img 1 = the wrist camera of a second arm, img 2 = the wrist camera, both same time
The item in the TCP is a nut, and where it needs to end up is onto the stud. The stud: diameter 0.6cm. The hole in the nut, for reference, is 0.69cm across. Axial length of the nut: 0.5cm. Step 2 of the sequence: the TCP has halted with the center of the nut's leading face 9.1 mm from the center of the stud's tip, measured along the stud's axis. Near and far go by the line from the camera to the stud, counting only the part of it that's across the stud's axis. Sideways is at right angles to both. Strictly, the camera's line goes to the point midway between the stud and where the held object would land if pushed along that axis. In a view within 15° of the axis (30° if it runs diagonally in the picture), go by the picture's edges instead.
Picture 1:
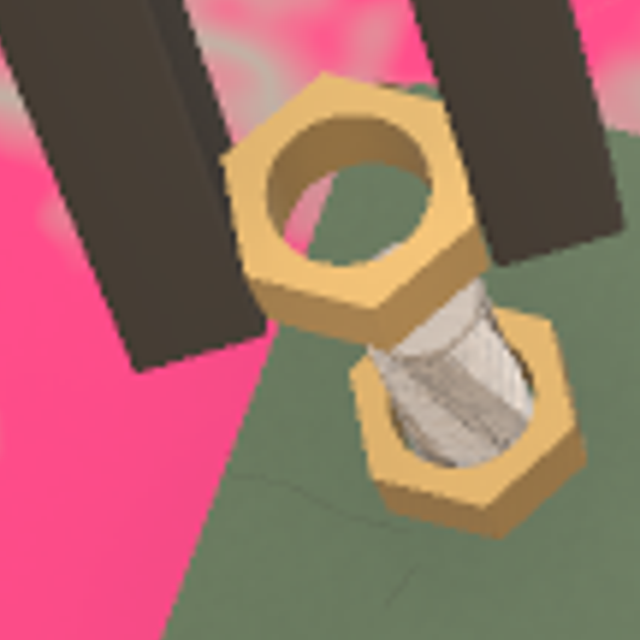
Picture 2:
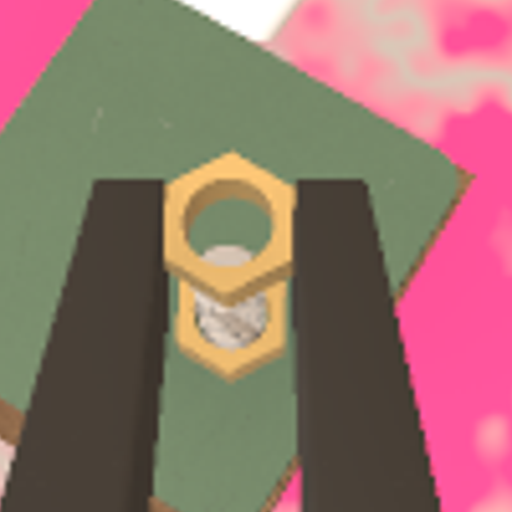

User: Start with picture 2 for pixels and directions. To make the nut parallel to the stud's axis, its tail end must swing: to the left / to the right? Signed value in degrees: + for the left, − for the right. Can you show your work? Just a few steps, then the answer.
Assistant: Leading end at (232, 240)
10 mm back along its center line: (223, 202)
If it were straight, that would be at (228, 203)
The difference has a component of 4.4 px to the left
At about 13.93 px/mm, that's 4.4 / 13.93 = 0.3 mm
Its tail end leans asin(0.3 / 10) = 2° that way, so its leading end points to the right
Answer: -2
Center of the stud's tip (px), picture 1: (416, 297)
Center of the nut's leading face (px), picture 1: (366, 237)
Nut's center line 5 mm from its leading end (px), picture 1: (348, 190)
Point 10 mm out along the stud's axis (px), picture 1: (376, 210)
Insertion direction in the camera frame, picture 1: [-0.01, 0.40, 0.91]
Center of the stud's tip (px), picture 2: (226, 277)
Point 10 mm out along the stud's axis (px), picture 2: (222, 245)
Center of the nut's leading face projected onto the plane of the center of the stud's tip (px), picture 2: (235, 269)
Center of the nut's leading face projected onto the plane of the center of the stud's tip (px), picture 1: (402, 315)
